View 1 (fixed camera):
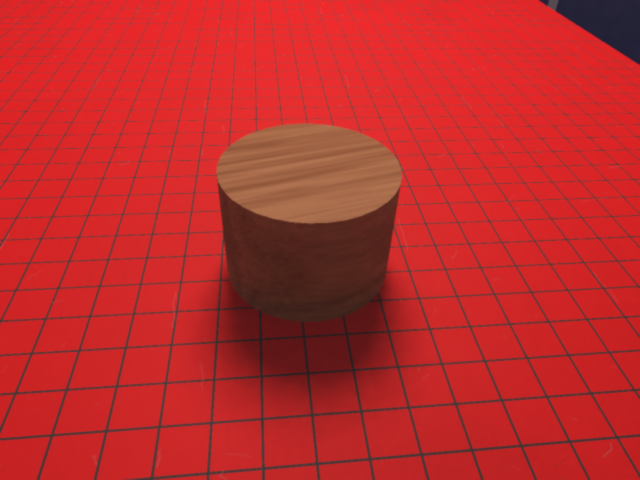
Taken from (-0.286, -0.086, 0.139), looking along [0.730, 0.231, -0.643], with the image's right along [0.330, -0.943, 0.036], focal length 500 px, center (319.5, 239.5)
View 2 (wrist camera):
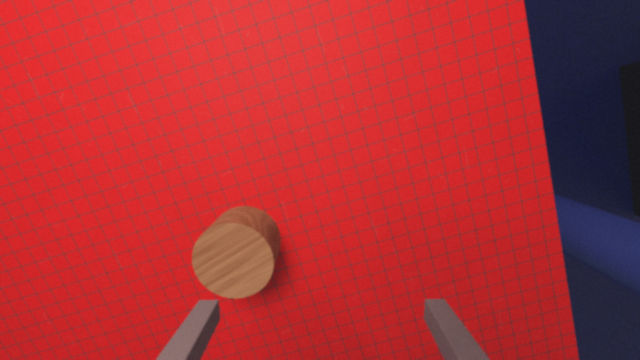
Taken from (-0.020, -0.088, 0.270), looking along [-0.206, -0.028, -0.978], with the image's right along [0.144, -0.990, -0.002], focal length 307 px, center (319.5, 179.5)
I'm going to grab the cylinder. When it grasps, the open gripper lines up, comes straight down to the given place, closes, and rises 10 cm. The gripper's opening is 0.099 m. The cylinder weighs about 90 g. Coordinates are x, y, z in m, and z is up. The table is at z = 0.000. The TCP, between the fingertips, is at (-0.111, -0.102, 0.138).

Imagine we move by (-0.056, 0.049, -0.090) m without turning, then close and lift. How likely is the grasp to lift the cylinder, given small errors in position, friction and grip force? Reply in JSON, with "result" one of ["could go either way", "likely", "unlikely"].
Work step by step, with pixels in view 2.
Open fingertips: (190, 293) and (312, 293)
Their height above the table: 0.048 m
Way in: clear.
Between the pads: nothing. They close 0.002 m short of it.
Answer: {"result": "unlikely"}

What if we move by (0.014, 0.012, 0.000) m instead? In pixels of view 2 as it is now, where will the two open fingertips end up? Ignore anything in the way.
(196, 280) and (405, 279)

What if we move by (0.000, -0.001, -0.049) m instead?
(245, 263) and (400, 262)

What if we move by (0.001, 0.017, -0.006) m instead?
(190, 295) and (387, 294)

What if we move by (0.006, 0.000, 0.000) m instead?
(220, 299) and (426, 298)

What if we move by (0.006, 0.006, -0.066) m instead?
(243, 241) and (386, 240)

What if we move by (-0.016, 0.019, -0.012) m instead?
(188, 318) and (374, 317)

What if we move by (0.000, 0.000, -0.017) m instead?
(229, 290) and (413, 289)
